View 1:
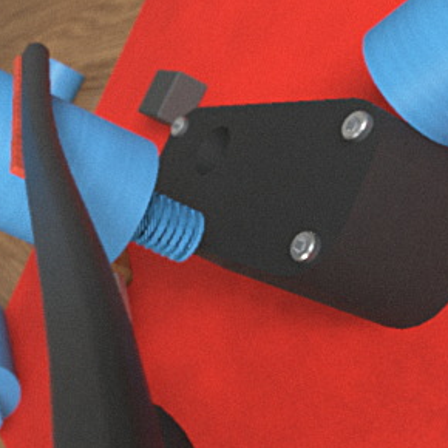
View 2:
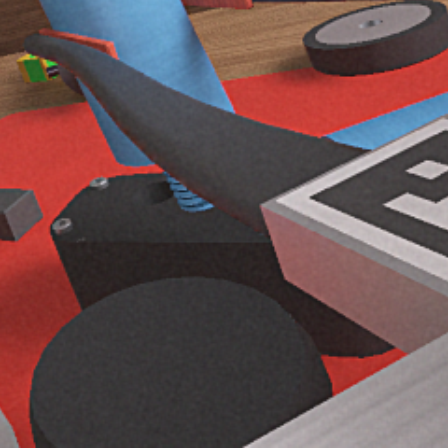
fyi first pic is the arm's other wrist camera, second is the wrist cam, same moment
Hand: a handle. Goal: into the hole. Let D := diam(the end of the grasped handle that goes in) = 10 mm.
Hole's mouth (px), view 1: (211, 150)
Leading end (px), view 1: (189, 237)
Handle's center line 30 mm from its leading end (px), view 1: (38, 168)
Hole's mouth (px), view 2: (154, 193)
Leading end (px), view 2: (204, 199)
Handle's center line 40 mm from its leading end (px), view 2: (116, 17)
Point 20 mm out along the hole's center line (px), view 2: (124, 117)
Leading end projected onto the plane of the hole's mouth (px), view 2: (221, 241)
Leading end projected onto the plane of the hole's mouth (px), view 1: (230, 256)

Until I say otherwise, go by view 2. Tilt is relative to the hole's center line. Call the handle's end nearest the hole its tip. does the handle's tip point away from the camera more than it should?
no

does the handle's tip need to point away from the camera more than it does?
yes

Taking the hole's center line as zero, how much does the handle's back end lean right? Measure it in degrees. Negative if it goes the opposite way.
-3.6

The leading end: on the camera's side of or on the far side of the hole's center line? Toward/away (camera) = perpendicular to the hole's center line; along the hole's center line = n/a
Camera's side

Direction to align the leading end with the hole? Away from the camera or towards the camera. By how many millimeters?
Away, 29 mm
